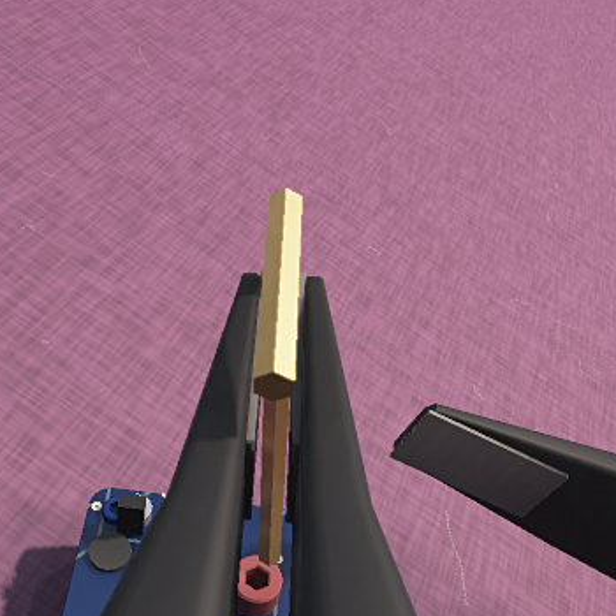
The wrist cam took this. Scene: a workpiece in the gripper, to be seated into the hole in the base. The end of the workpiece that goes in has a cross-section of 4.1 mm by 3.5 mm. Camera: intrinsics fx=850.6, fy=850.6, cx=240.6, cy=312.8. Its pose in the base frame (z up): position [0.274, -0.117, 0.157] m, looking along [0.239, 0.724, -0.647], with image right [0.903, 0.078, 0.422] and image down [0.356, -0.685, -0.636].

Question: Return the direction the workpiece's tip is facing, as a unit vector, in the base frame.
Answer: [0.42, 0.01, -0.91]
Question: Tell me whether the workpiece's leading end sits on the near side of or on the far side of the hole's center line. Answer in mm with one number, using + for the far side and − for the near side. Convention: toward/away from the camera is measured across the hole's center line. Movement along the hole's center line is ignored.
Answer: +0.5
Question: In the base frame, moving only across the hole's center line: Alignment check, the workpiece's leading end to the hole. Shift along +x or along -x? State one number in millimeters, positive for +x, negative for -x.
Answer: -1.2
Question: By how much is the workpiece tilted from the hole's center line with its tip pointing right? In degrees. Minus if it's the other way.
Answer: +6
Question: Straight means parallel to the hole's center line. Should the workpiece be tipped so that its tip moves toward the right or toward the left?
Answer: Its tip should move toward the left.
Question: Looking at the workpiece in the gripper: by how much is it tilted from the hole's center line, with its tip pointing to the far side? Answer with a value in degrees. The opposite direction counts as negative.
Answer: +1
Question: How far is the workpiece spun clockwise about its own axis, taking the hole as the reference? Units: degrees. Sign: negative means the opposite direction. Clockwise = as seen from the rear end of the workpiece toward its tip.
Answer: 0
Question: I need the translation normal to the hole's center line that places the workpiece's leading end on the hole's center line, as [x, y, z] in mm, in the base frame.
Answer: [-1.2, -0.3, -0.4]
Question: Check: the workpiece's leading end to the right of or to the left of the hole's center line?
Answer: Right
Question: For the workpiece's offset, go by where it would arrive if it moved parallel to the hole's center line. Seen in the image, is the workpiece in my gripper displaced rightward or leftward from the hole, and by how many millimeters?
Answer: Rightward, 1.3 mm
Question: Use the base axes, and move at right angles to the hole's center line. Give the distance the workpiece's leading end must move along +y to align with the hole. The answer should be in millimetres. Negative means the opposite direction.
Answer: -0.3
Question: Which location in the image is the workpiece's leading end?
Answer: (269, 556)
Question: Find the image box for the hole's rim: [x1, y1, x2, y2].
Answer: [245, 566, 268, 588]
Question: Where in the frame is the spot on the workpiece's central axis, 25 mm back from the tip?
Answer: (273, 466)
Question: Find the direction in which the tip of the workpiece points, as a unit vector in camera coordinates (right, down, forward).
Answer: [0.00, 0.72, 0.69]
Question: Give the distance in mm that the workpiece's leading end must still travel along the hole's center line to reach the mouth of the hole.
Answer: 6.9 mm
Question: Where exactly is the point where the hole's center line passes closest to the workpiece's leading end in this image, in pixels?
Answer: (261, 556)
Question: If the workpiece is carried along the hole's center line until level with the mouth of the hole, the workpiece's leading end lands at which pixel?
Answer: (264, 576)
